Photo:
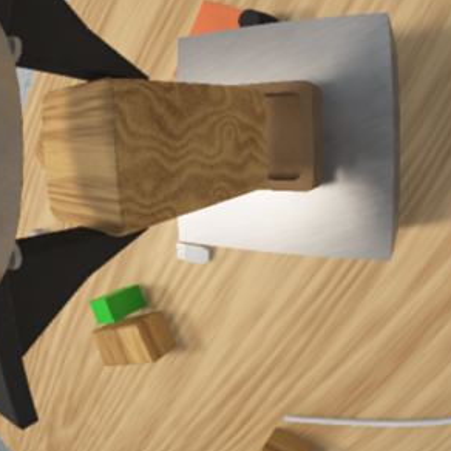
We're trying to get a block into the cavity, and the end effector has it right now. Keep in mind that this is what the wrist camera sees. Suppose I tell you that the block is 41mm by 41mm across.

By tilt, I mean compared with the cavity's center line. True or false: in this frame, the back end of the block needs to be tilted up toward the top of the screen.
True
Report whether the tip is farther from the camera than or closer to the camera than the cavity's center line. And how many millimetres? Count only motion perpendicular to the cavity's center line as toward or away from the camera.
0.4 mm farther
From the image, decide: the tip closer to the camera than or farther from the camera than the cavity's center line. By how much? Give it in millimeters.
0.4 mm farther
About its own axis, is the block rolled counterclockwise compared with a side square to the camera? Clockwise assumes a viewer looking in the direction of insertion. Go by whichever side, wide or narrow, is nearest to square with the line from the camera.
no
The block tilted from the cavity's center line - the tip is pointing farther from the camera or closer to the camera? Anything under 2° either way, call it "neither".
closer
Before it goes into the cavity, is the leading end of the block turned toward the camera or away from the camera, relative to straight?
toward
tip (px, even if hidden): (225, 139)
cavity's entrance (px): (260, 136)
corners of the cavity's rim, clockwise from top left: (222, 96), (301, 91), (302, 181), (222, 178)
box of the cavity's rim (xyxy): [222, 91, 302, 181]
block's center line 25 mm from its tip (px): (185, 143)
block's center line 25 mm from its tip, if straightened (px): (192, 138)
